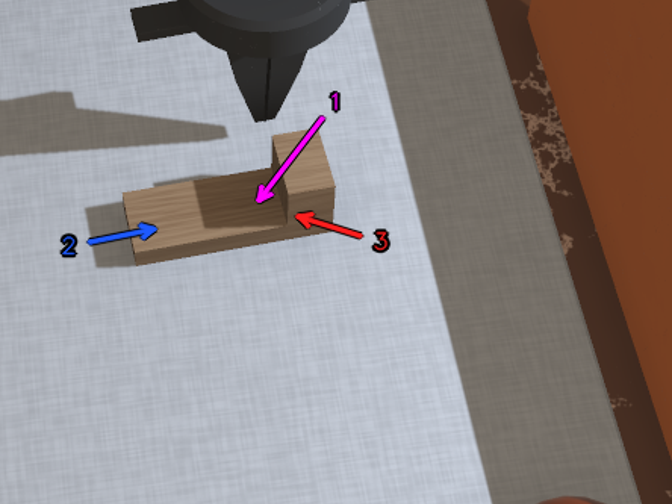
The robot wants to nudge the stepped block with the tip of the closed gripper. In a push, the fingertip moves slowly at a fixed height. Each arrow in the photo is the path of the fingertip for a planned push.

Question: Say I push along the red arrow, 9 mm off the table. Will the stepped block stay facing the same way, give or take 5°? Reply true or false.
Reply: false
